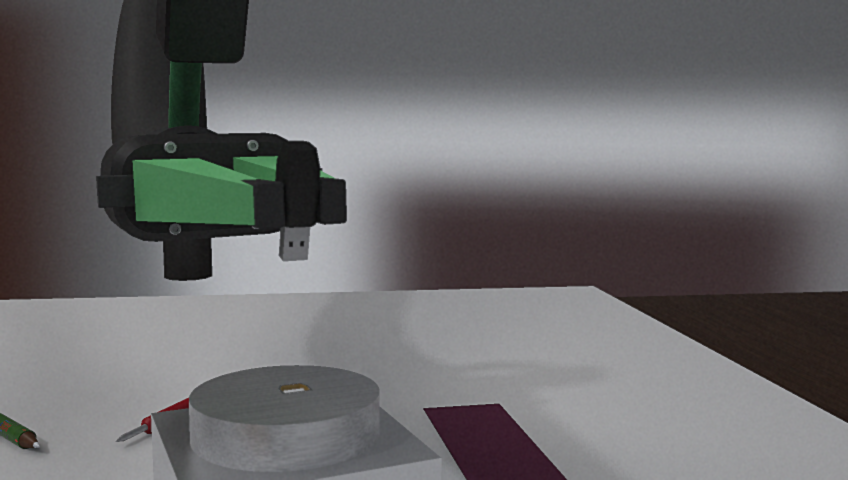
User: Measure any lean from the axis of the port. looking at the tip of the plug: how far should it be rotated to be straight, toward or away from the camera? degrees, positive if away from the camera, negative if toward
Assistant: -13.2°
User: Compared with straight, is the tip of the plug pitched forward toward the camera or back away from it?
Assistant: The tip is pitched back away from the camera.
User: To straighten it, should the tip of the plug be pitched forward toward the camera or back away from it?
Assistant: The tip should be pitched forward toward the camera.
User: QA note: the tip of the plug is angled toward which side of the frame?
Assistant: Left
